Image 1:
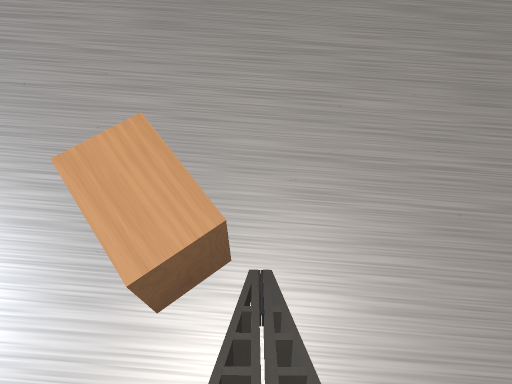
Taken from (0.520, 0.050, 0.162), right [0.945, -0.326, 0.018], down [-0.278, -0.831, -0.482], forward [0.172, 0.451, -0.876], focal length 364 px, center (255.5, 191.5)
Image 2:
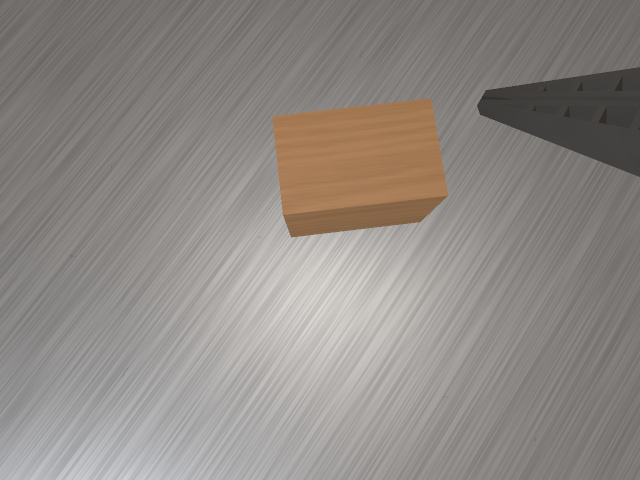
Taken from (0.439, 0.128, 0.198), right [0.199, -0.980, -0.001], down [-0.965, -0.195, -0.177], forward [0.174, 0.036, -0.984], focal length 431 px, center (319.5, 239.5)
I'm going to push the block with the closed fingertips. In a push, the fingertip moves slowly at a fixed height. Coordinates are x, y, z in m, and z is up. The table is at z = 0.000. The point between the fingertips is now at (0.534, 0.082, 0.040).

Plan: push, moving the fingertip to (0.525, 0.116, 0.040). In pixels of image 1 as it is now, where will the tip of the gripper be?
(207, 199)

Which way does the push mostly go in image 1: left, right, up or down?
up

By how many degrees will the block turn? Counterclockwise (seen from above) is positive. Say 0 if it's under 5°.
14
